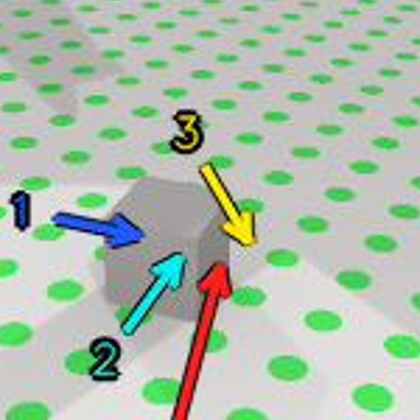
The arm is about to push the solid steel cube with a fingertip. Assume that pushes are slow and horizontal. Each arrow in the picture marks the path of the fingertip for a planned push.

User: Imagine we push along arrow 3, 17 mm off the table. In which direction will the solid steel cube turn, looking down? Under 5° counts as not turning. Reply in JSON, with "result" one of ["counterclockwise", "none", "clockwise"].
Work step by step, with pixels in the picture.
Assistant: The push goes from [205, 168] to [247, 240].
In the picture, it goes mostly down.
The center of mass is at [168, 246]. Projected to the push's height, it's at [168, 223].
The push's line passes right of the center of mass.
Pushing down, right of the center of mass, turns it clockwise.
Answer: {"result": "clockwise"}
